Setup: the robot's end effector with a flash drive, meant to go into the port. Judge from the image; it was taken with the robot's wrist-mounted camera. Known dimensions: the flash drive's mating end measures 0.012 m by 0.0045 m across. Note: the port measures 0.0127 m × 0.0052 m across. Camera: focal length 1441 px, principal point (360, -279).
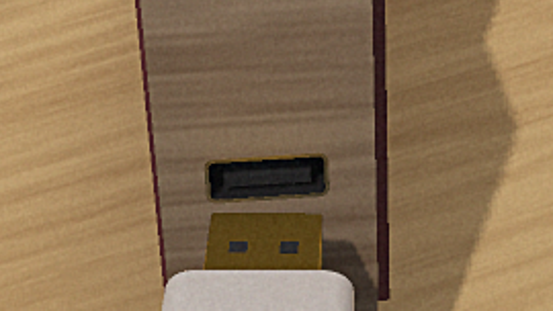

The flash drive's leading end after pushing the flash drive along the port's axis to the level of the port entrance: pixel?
(266, 198)
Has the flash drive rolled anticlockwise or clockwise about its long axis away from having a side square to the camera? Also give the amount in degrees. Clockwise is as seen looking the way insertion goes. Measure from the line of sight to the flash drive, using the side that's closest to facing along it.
5 degrees anticlockwise
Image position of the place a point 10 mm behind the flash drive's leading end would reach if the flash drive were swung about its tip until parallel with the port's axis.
(268, 300)
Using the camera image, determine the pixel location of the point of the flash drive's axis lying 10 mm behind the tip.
(261, 294)
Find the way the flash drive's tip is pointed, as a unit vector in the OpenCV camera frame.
[0.00, -0.33, 0.94]
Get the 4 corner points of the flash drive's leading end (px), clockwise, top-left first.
(211, 211), (322, 211), (322, 246), (212, 245)
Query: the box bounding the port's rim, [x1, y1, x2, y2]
[207, 155, 325, 200]
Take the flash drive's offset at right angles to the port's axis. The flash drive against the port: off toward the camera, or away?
away
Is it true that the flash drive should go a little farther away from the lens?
No
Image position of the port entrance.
(267, 178)
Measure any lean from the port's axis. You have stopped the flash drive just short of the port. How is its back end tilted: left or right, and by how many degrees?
Left, 4°
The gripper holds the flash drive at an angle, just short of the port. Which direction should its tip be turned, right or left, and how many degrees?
Left, 4 degrees
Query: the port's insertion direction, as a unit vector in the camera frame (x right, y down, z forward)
[-0.07, -0.40, 0.91]
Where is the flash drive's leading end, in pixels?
(267, 228)
